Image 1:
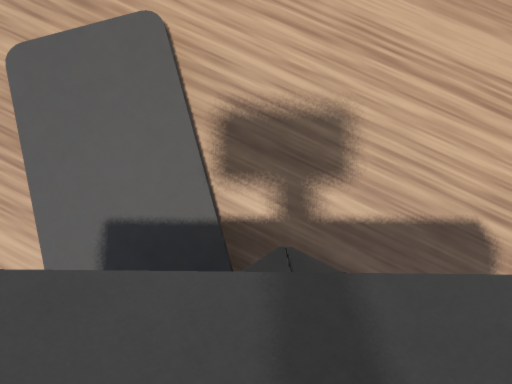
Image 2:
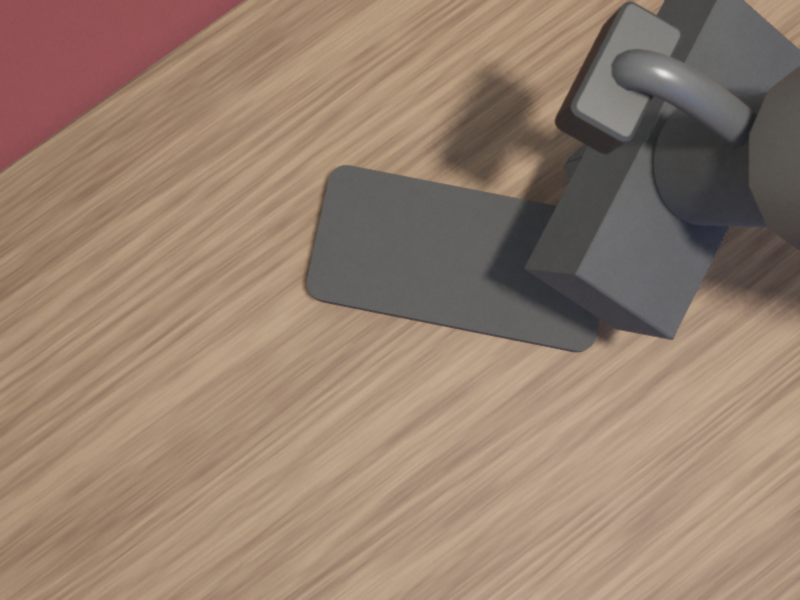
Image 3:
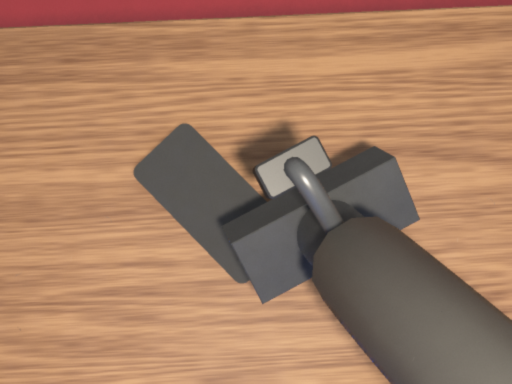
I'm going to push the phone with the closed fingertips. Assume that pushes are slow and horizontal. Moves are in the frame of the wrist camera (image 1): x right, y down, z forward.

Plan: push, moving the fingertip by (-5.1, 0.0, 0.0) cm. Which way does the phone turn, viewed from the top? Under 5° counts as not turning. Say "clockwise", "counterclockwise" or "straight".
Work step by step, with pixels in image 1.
The push goes from (284, 258) to (148, 258).
In image 1, it goes mostly left.
The center of mass is at (122, 186).
The push's line passes below the center of mass.
Pushing left, below the center of mass, turns it clockwise.
Answer: clockwise

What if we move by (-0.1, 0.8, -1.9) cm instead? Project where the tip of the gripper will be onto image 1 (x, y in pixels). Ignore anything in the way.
(286, 294)
